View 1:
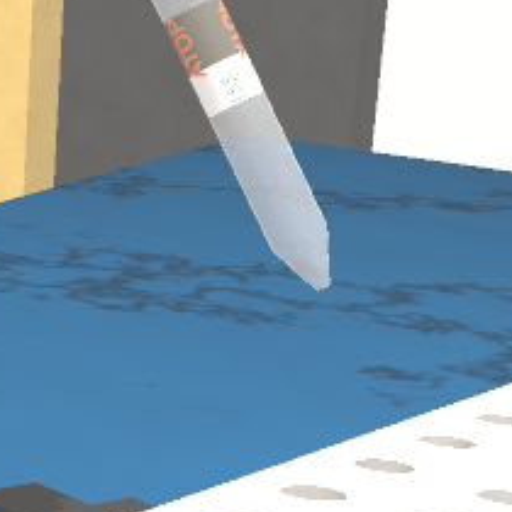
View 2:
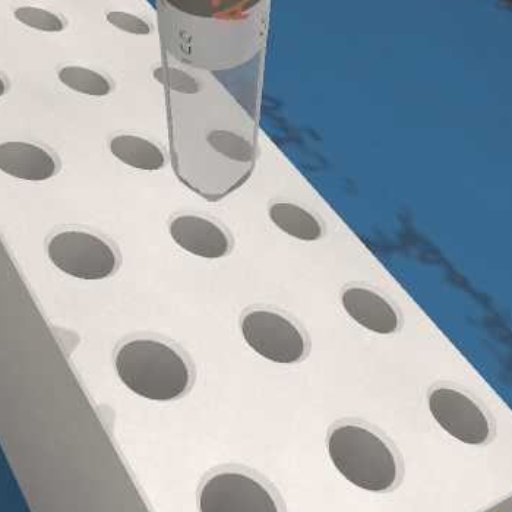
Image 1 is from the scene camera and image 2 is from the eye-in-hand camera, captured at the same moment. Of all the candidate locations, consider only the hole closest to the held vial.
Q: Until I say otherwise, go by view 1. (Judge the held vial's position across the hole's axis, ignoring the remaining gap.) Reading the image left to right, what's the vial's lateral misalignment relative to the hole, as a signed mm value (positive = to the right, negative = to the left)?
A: -2.1 mm
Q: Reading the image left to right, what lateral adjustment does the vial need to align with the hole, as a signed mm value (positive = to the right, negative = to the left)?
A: +2.1 mm
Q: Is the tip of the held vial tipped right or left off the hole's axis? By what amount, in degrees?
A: Right, 31.5 degrees
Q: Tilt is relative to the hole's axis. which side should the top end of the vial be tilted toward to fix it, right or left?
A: right
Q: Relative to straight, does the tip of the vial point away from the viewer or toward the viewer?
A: toward
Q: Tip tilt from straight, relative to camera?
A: 6.3° toward the camera.
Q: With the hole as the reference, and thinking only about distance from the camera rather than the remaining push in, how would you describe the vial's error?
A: Further from the camera than the target
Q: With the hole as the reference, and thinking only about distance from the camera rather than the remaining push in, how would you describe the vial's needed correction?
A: Closer to the camera
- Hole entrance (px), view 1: [314, 489]
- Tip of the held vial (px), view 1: [323, 288]
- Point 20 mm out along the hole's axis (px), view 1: [325, 380]
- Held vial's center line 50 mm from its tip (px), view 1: [195, 18]
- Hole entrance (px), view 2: [154, 364]
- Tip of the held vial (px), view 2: [213, 193]
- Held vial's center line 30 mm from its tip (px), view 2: [213, 52]
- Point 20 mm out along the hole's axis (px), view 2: [197, 278]
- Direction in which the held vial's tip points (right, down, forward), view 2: [0.00, 0.45, 0.89]
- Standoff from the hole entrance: 35.8 mm
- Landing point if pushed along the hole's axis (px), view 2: [133, 361]
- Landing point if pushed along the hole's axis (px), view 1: [303, 483]
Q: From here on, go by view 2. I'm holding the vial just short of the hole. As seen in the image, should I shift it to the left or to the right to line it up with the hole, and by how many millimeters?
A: To the right, 3.2 mm
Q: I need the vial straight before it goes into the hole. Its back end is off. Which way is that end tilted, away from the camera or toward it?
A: Toward the camera.
